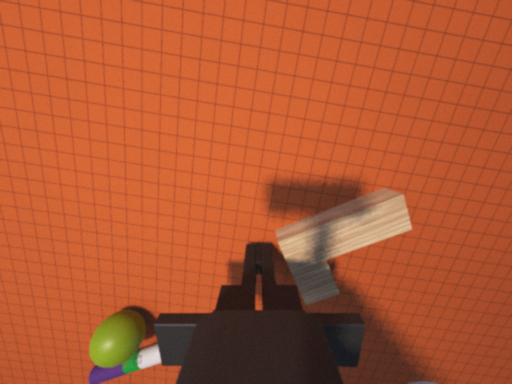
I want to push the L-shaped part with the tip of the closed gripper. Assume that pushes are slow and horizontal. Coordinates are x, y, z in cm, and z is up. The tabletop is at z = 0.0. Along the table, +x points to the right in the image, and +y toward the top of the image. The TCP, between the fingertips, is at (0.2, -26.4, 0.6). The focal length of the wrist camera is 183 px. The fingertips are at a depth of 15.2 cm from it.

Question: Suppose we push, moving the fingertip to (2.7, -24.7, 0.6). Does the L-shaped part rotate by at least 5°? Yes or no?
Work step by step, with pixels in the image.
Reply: The push goes from (258, 248) to (289, 230).
In the image, it goes mostly right.
The center of mass is at (330, 242).
The push's line passes above the center of mass.
Pushing right, above the center of mass, turns it clockwise.
Answer: Yes
